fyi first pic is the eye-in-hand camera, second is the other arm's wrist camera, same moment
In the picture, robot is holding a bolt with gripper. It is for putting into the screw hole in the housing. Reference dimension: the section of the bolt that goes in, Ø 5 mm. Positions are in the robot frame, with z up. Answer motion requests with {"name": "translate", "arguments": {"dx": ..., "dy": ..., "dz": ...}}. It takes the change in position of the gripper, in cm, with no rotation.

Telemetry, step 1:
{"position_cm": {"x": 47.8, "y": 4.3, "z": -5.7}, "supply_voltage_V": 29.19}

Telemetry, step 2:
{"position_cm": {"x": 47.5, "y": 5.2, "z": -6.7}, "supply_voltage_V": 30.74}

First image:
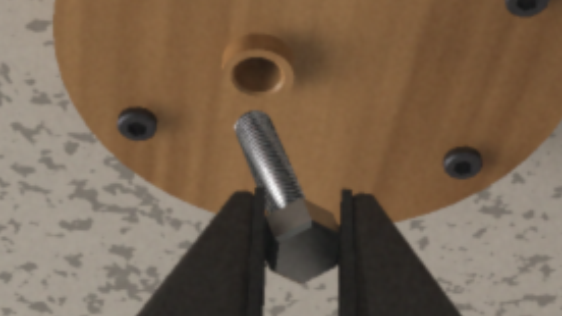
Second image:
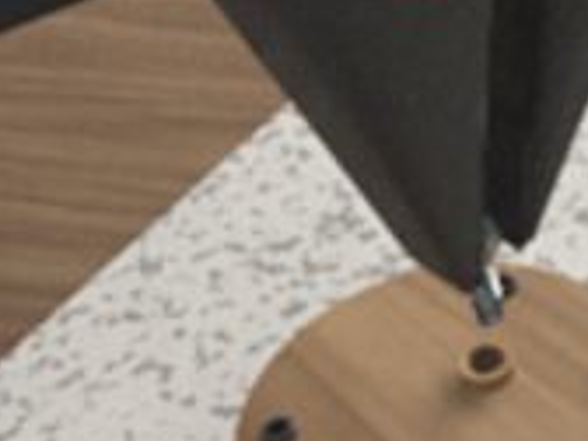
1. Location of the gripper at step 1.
{"x": 47.8, "y": 4.3, "z": -5.7}

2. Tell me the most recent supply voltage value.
30.74 V

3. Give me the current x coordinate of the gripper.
47.5 cm
